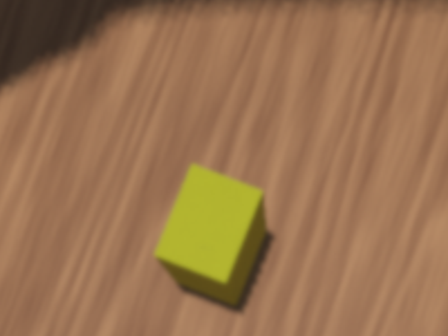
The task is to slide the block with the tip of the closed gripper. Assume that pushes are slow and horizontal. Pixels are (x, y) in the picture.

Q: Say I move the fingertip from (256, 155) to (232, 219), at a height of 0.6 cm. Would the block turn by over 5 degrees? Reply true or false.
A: false
